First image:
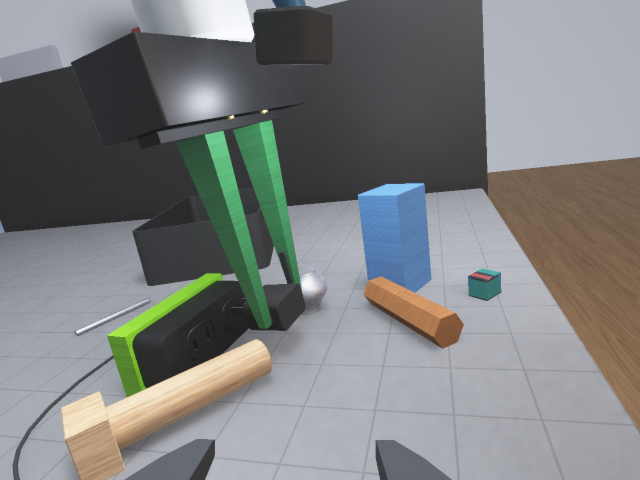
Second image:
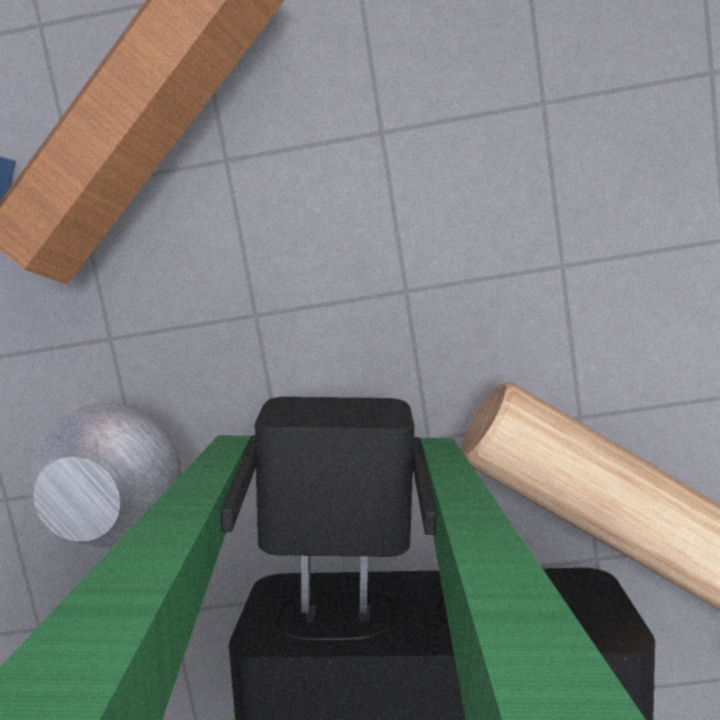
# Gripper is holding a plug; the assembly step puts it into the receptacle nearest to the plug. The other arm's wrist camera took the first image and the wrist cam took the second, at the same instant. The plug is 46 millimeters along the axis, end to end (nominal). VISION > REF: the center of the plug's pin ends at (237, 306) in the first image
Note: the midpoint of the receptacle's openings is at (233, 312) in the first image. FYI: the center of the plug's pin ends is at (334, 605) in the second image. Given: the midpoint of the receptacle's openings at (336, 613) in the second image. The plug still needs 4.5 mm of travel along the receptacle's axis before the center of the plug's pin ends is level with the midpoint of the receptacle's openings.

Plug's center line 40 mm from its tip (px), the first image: (285, 306)
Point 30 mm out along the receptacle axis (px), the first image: (270, 314)
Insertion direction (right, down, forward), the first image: [-0.92, 0.03, 0.39]
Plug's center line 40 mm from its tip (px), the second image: (335, 437)
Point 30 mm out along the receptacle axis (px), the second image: (329, 489)
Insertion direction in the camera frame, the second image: [0.05, 0.99, 0.16]
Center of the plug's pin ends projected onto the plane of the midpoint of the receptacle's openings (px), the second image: (335, 624)
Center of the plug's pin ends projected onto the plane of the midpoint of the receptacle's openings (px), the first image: (232, 306)

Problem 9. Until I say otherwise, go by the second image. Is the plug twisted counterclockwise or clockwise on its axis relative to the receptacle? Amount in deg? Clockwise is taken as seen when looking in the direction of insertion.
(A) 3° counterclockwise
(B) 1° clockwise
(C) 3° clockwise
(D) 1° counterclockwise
A

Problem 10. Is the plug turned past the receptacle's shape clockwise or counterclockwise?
counterclockwise

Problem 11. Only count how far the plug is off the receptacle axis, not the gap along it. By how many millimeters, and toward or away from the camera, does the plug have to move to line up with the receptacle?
4.7 mm away from the camera.

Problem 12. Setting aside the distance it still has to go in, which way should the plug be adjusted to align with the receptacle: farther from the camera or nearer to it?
Farther

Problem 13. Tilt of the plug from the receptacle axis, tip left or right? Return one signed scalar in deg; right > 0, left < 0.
-3

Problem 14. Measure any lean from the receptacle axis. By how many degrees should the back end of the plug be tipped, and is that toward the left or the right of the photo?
3°, toward the left.

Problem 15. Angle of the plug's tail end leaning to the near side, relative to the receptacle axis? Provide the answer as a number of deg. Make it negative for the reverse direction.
5

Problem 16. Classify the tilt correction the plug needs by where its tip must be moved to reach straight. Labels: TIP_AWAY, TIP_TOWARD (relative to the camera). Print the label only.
TIP_TOWARD

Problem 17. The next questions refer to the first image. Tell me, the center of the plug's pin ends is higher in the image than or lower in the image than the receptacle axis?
Higher

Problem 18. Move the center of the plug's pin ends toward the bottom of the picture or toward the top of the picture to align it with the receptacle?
Down
